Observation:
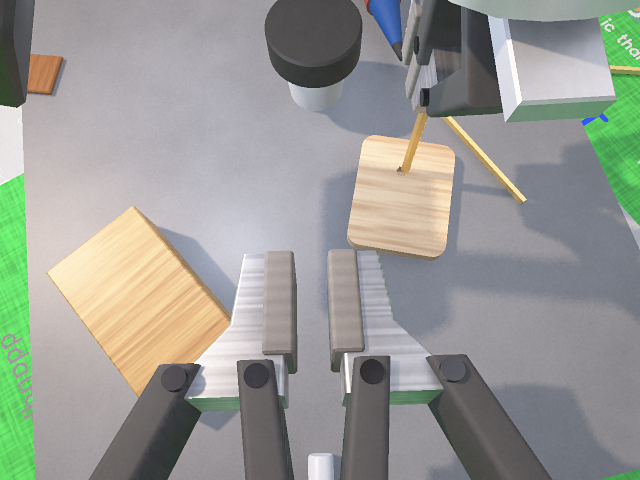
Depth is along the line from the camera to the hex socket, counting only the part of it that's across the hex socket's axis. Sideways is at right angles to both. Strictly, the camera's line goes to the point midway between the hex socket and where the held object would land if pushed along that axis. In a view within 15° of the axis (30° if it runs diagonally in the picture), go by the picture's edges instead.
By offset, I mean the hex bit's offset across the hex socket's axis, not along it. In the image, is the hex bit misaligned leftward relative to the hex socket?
No
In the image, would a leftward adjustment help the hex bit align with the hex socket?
Yes
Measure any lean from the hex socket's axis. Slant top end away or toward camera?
toward
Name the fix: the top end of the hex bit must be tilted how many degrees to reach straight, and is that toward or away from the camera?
5 degrees toward the camera
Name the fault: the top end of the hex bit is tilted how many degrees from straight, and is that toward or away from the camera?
5 degrees away from the camera
